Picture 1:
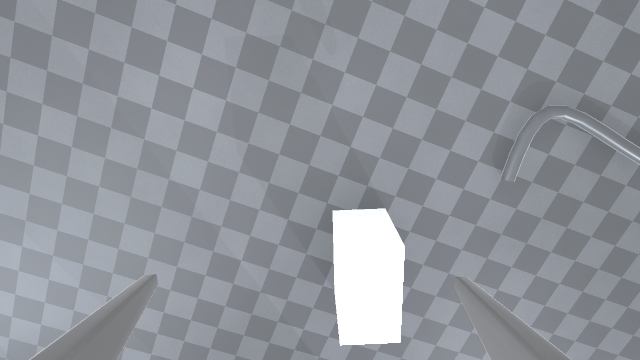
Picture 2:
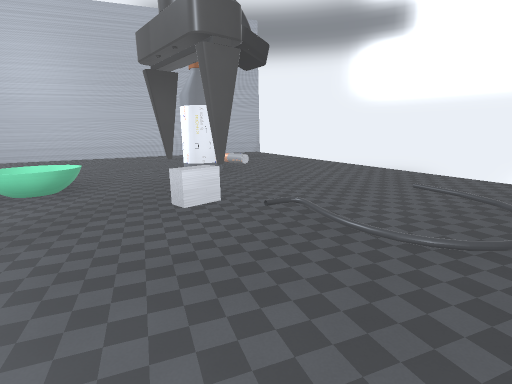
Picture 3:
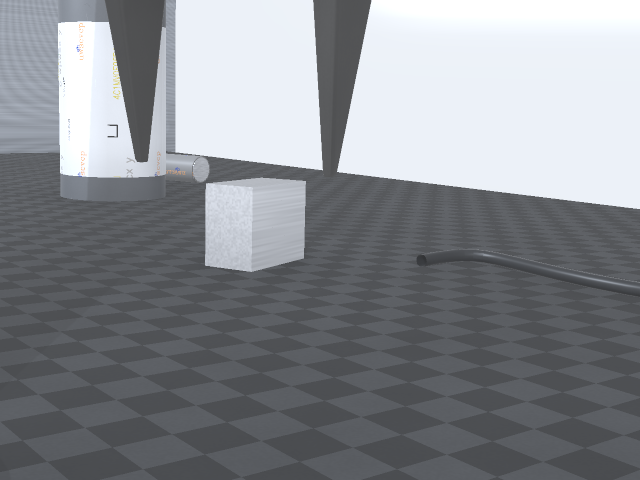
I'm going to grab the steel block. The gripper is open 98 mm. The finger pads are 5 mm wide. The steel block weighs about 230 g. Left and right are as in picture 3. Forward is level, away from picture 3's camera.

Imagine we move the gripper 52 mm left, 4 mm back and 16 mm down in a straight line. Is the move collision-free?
No
